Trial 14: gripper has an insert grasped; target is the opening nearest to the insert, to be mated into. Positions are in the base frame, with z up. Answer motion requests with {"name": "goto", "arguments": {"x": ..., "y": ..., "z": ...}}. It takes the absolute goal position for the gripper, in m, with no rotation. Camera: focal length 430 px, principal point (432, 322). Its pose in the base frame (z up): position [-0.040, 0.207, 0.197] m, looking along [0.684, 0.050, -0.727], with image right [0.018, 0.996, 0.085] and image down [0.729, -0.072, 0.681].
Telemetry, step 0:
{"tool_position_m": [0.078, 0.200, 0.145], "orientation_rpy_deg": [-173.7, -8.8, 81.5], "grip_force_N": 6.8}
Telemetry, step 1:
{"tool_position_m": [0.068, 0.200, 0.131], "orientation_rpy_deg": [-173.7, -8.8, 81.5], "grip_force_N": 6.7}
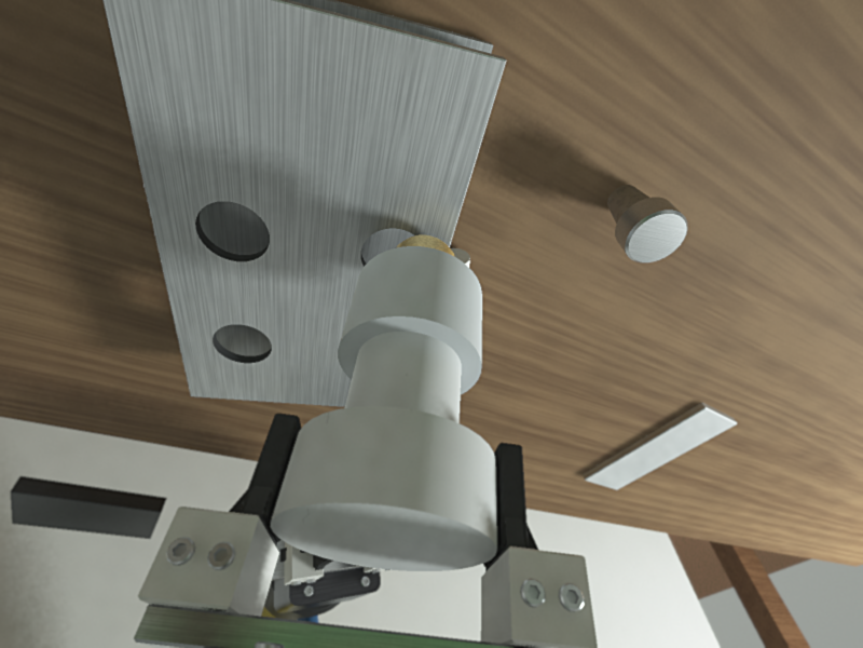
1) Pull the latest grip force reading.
6.7 N
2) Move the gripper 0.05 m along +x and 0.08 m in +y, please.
{"name": "goto", "arguments": {"x": 0.118, "y": 0.280, "z": 0.131}}
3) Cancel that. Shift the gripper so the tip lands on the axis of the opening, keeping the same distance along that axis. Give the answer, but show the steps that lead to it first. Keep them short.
Now at [0.068, 0.200, 0.131]
Move by [0.000, -0.013, 0.000]
x: 0.068 + 0.000 = 0.068
y: 0.200 - 0.013 = 0.187
z: 0.131 + 0.000 = 0.131
Answer: {"name": "goto", "arguments": {"x": 0.068, "y": 0.187, "z": 0.131}}
